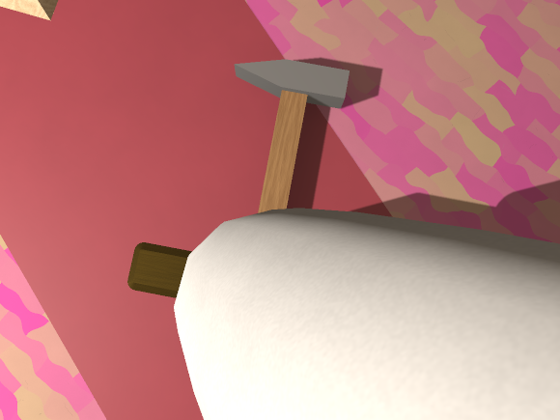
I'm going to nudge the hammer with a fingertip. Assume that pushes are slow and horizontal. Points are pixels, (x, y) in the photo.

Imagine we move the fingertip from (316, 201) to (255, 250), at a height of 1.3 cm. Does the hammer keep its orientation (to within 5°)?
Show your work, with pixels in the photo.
In the photo, it goes mostly left.
The center of mass is at (298, 90).
The push's line passes below the center of mass.
Pushing left, below the center of mass, turns it clockwise.
Answer: No.
